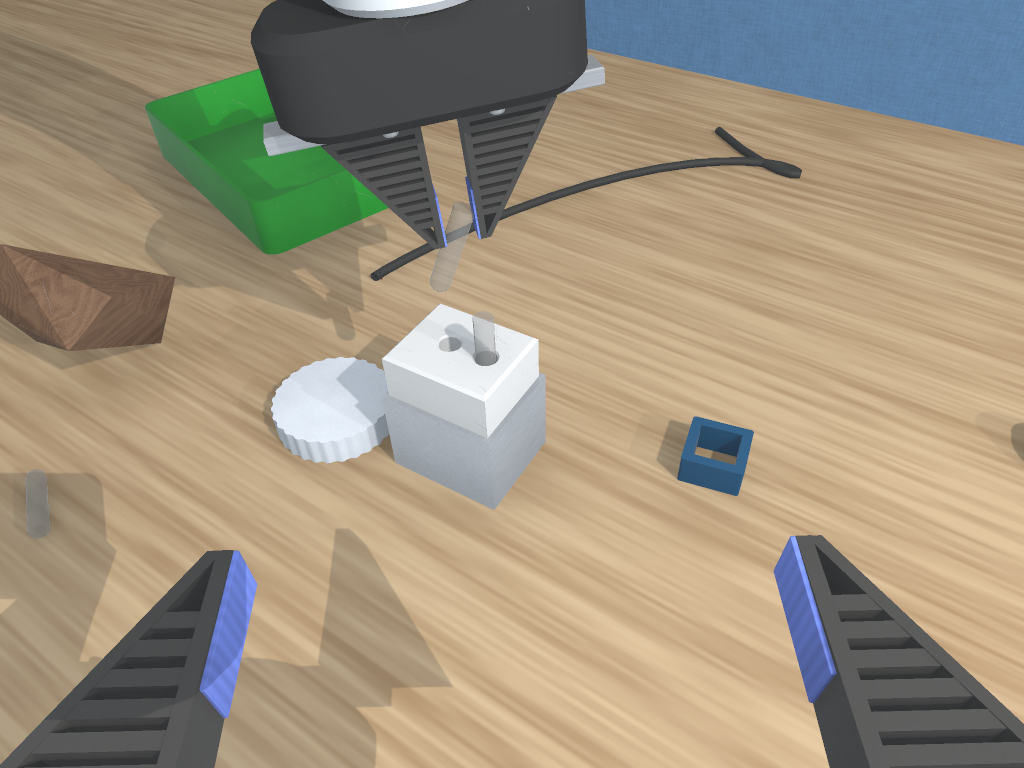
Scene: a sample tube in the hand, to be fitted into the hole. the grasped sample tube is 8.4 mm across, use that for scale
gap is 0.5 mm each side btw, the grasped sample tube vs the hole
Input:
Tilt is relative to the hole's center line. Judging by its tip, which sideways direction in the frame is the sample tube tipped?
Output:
Left
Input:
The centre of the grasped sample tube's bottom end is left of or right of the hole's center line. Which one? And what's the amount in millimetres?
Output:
Left, 2.4 mm
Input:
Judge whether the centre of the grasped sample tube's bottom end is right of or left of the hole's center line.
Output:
Left
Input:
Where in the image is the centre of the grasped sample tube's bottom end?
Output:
(437, 289)
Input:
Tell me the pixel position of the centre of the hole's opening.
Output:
(449, 342)
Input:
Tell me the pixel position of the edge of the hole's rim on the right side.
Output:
(461, 341)
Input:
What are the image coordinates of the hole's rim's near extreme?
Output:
(450, 350)
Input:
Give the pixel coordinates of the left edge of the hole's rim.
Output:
(438, 344)
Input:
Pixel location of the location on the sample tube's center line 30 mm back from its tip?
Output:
(459, 225)
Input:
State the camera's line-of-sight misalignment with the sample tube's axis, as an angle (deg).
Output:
57 deg
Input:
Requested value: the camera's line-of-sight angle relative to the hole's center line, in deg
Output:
49 deg
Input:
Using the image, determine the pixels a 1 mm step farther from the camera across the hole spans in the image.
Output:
1.6
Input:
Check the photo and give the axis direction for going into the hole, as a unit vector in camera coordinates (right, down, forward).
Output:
[0.03, 0.72, 0.70]
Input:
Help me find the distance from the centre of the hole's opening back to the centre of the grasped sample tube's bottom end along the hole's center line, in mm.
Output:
27.2 mm
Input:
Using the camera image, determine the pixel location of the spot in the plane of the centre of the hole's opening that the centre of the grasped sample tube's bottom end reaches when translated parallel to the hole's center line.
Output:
(444, 341)
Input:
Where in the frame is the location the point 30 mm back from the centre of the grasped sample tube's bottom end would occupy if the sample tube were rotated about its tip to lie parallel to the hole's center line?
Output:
(430, 224)
